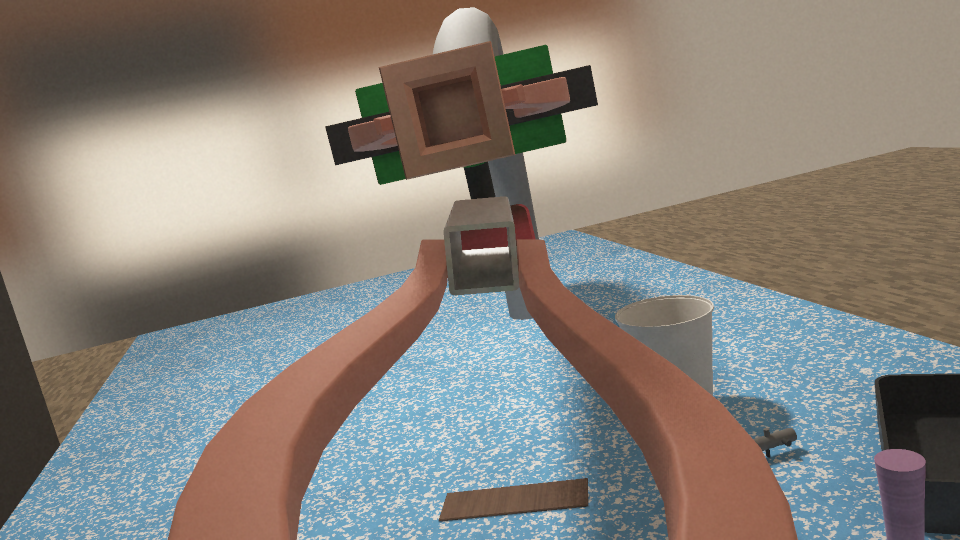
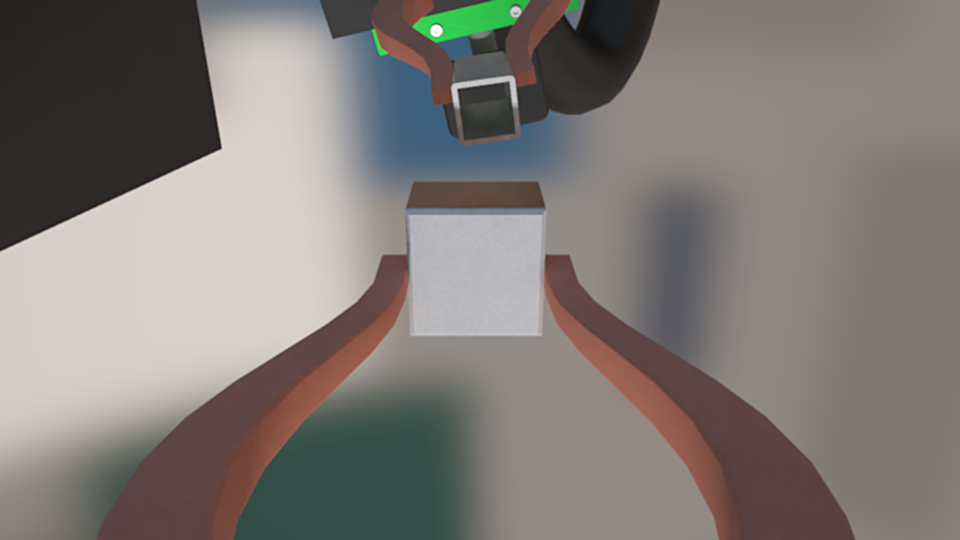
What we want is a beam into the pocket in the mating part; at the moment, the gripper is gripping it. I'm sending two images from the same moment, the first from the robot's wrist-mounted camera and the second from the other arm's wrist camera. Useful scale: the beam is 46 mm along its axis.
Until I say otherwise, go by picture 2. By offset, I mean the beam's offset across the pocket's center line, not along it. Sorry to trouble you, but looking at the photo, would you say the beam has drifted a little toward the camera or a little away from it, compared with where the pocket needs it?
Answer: toward
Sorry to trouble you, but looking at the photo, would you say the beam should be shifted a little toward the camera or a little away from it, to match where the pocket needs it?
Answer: away
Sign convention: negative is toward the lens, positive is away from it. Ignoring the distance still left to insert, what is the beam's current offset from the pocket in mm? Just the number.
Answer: -31.7
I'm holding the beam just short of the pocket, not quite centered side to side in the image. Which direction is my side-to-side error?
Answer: Rightward.
